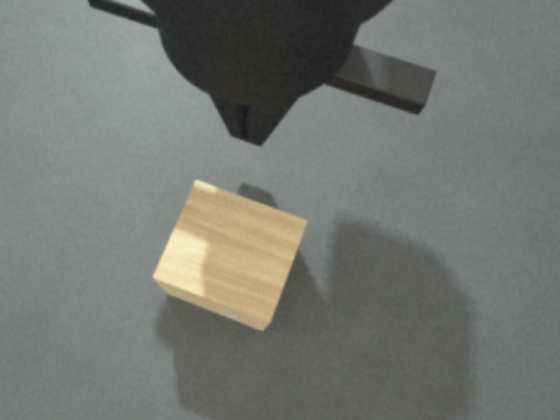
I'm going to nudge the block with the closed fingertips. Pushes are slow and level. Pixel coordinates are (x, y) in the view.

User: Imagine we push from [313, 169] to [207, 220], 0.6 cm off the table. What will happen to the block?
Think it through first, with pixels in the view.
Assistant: In the view, it goes mostly left.
The center of mass is at [231, 260]. Projected to the push's height, it's at [231, 266].
The push's line passes above the center of mass.
Pushing left, above the center of mass, turns it counterclockwise.
Answer: It slides, and turns counterclockwise by about 20° (seen from above).
